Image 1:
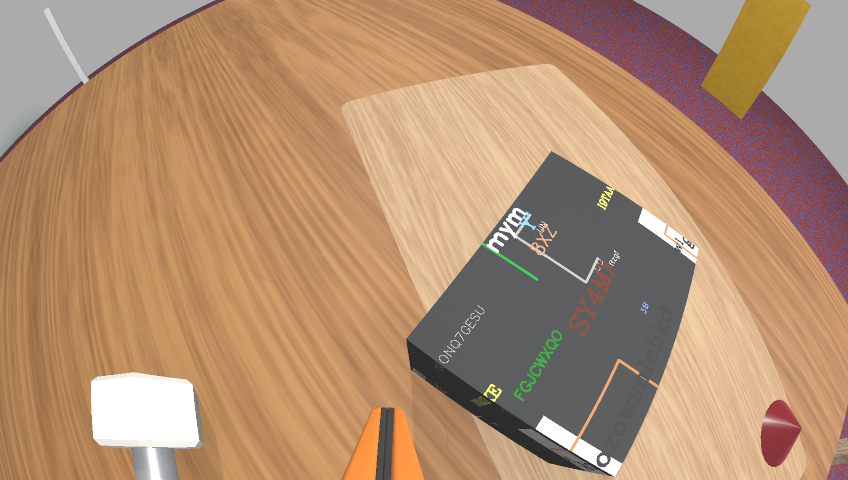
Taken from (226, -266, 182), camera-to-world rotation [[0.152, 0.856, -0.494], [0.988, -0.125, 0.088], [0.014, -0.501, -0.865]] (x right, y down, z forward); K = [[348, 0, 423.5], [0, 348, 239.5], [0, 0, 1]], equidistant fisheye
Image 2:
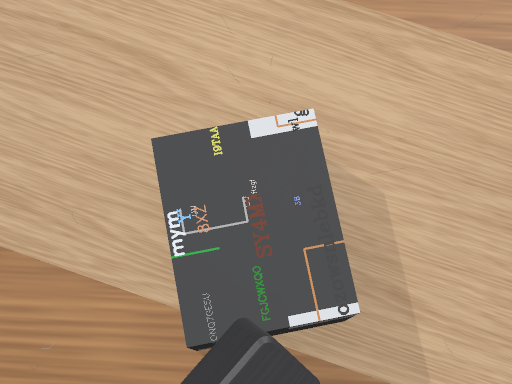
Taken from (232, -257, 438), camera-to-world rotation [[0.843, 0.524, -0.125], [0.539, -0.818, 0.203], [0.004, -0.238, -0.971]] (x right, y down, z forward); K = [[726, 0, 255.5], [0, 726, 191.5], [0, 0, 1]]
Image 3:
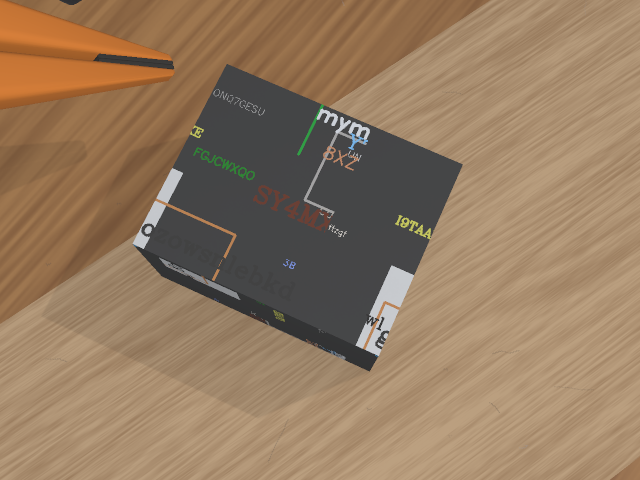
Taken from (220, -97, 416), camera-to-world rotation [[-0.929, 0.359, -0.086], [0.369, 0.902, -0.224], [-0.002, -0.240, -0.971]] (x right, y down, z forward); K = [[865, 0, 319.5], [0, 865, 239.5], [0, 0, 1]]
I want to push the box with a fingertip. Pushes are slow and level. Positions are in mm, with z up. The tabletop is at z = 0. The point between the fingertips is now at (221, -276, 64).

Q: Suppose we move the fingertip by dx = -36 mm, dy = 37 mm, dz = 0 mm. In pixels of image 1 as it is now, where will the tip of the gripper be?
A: (477, 297)

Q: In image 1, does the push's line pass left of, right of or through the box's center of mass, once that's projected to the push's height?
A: Left of it

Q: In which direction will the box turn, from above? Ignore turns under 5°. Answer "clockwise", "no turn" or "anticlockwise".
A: clockwise
